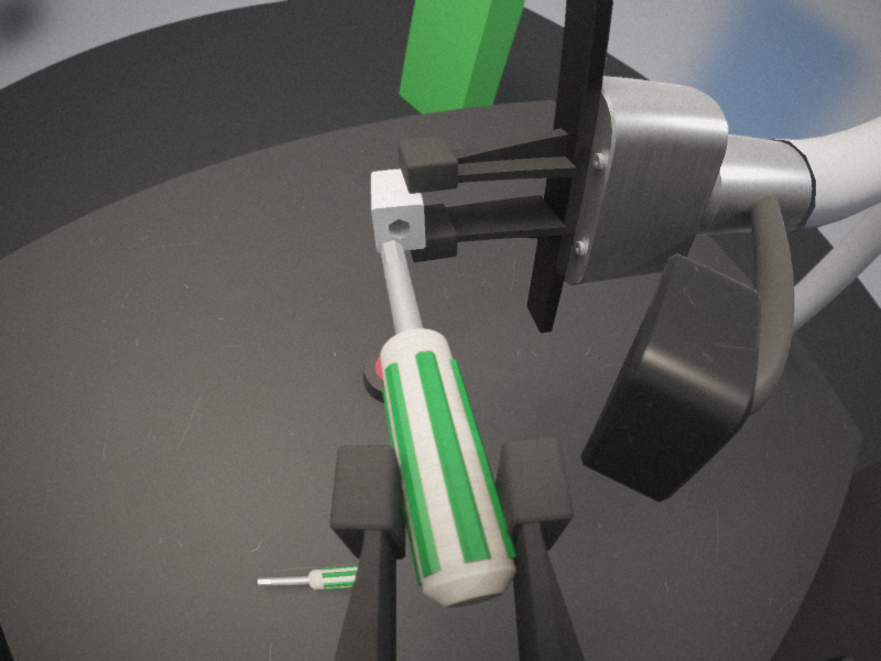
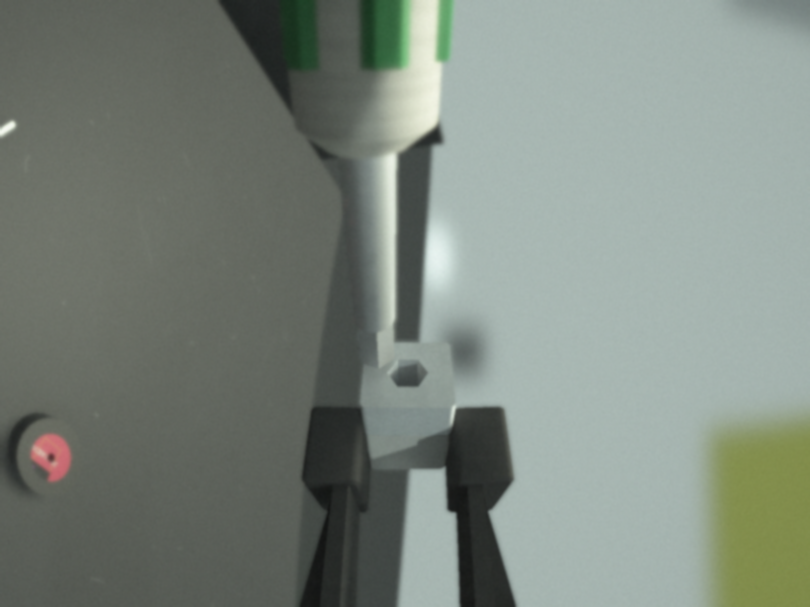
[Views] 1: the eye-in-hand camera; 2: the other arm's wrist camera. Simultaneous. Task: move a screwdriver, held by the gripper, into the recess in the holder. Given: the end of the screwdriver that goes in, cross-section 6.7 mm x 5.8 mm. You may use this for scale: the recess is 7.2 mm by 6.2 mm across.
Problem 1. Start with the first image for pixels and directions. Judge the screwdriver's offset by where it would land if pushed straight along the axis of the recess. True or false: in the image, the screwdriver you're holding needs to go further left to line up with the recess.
False

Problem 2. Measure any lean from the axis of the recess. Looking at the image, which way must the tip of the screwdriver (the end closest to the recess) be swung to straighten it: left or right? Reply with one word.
right

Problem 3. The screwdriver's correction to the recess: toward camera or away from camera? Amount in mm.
Toward camera, 5.7 mm.

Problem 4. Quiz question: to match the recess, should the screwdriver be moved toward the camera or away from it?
Toward it

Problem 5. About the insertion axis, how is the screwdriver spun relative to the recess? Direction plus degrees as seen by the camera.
CW 18°

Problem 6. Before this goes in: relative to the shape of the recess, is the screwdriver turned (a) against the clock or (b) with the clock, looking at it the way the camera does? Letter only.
b

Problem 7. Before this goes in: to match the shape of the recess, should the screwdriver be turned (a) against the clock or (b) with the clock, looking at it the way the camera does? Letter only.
a
